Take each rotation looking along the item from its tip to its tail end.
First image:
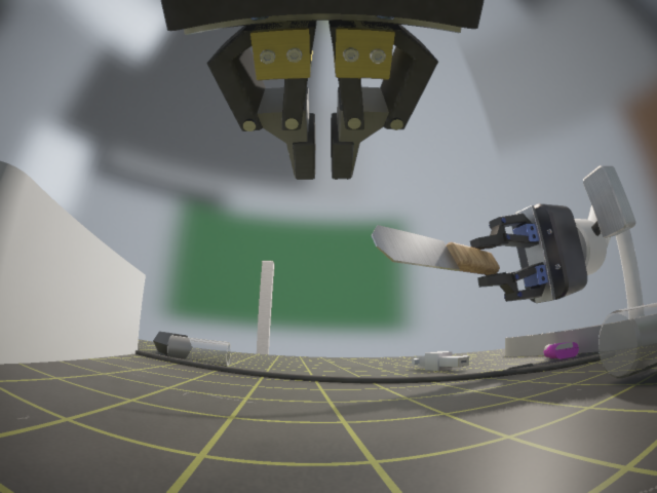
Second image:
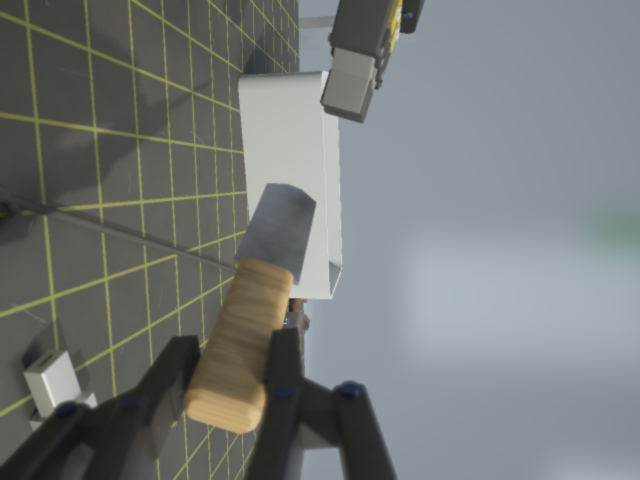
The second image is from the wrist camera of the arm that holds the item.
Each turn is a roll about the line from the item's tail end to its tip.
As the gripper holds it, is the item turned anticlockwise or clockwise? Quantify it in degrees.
Anticlockwise, 25°
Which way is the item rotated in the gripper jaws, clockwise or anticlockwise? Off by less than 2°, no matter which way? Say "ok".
Anticlockwise
